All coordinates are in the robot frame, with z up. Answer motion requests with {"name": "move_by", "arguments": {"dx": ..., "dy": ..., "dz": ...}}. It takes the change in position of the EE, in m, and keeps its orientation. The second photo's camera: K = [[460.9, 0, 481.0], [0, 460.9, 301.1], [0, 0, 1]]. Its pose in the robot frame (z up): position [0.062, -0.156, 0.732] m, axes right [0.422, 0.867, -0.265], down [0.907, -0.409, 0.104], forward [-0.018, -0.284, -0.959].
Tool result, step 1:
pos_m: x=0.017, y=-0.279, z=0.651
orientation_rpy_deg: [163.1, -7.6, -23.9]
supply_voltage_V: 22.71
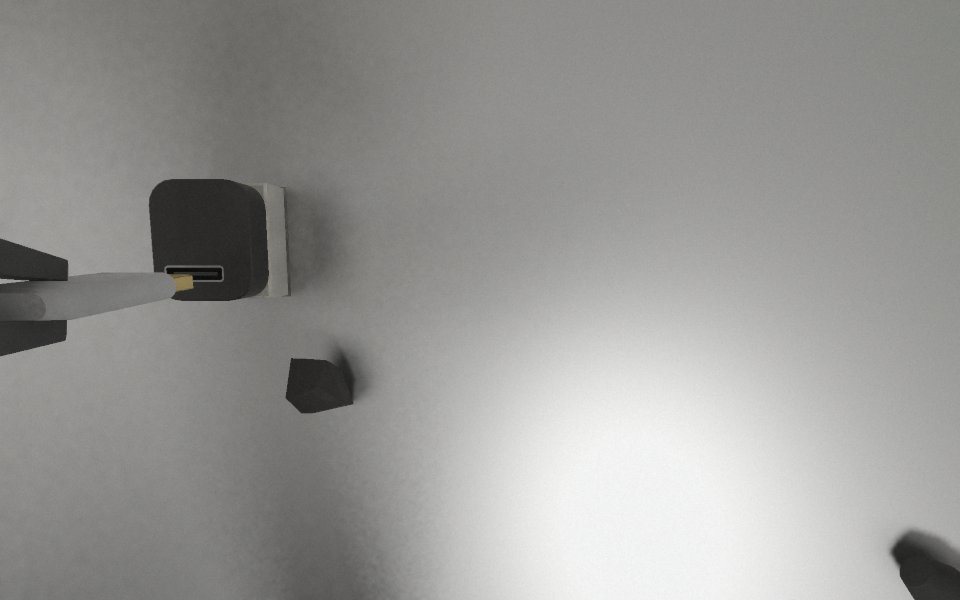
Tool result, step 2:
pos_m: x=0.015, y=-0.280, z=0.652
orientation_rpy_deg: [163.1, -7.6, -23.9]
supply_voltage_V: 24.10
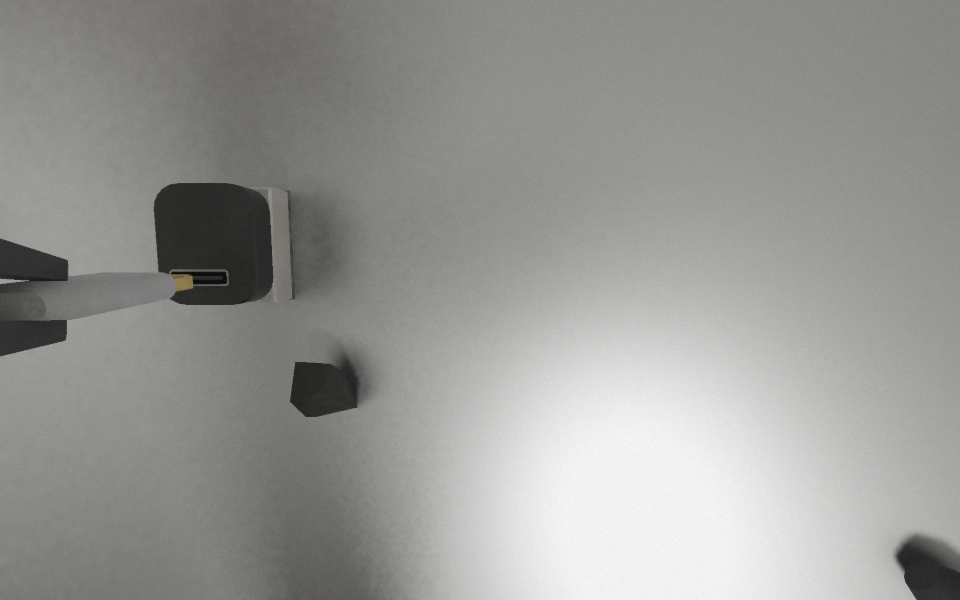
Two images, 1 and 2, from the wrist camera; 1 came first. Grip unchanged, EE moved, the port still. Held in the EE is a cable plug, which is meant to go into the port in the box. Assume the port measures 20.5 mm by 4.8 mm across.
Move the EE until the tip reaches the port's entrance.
{"name": "move_by", "arguments": {"dx": -0.003, "dy": -0.006, "dz": -0.020}}
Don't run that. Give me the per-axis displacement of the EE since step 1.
x=-0.002, y=-0.001, z=0.001
